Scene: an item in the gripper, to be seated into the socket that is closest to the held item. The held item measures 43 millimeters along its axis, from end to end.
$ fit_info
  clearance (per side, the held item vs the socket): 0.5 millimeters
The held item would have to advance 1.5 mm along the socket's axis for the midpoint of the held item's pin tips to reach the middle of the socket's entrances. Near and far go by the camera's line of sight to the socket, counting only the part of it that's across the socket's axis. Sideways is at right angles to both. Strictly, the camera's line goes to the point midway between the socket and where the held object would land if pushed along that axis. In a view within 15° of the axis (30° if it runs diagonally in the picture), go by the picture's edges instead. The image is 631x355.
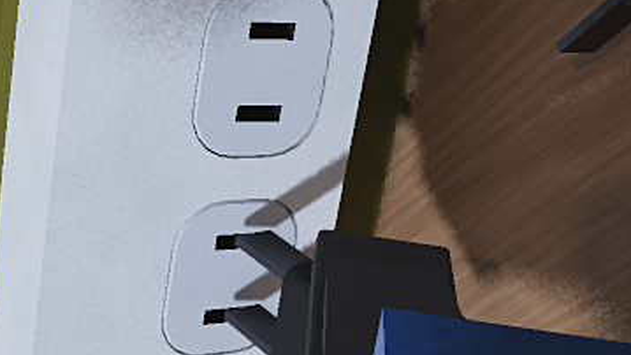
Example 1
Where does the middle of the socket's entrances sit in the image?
(231, 278)
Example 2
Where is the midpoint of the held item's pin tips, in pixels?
(245, 273)
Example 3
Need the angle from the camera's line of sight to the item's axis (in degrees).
44.7°
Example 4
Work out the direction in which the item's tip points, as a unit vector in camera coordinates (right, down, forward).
[-0.61, -0.36, 0.70]
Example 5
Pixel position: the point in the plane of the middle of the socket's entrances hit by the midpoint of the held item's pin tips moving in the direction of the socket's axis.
(241, 269)
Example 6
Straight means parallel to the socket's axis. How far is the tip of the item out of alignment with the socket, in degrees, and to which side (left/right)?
5.5 degrees, left
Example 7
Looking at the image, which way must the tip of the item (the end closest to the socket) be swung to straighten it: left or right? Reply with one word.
right
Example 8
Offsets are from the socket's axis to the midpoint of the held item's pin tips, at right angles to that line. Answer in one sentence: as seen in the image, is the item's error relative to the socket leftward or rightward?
Its error is rightward.
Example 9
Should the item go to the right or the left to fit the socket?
It should go to the left.
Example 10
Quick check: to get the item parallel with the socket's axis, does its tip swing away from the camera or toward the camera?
away
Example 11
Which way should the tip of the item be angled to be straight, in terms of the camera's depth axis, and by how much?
Away from the camera, 5.5°
